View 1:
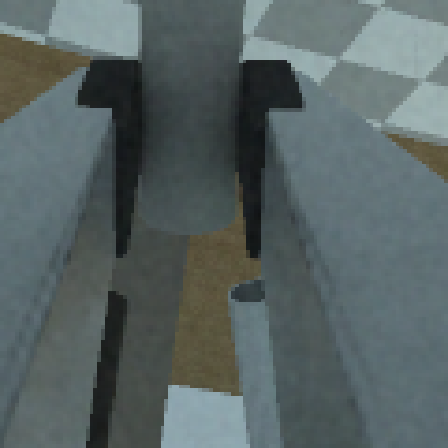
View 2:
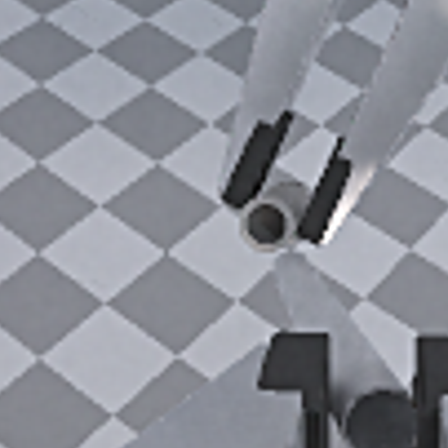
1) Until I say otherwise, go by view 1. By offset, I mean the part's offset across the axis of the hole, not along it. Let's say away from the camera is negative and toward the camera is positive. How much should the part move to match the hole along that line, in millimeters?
+6 mm
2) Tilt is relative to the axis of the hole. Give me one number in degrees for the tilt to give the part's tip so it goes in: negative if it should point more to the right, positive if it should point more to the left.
-9°
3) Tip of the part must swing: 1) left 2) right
2
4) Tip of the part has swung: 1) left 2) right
1
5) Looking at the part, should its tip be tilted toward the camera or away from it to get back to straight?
toward
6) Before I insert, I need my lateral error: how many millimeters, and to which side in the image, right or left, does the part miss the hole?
12 mm, right
